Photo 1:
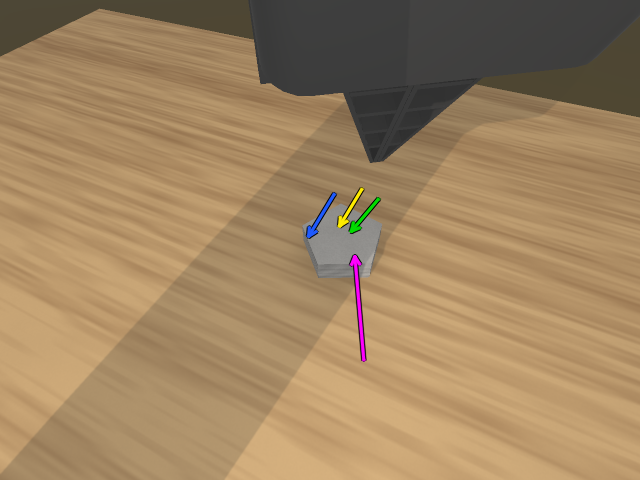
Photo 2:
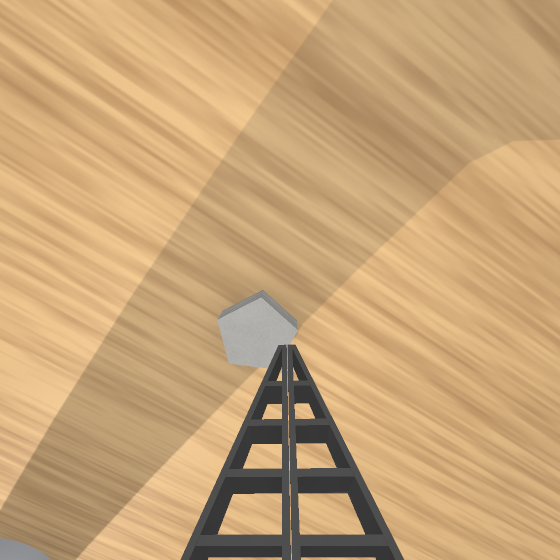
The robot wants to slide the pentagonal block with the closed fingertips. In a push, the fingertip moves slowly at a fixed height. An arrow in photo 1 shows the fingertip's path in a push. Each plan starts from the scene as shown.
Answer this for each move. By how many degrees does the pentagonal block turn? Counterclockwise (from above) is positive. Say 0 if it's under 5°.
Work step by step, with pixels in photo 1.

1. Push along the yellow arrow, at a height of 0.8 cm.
Center of mass: (342, 242)
Path: (361, 189) to (339, 225)
Looking along the push, its line passes 0.5 cm right of the center of mass.
Pushing on the right turns it counterclockwise.
Answer: 19

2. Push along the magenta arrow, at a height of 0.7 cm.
Center of mass: (342, 242)
Path: (363, 359) to (354, 256)
Looking along the push, its line passes 0.6 cm right of the center of mass.
Pushing on the right turns it counterclockwise.
Answer: 13
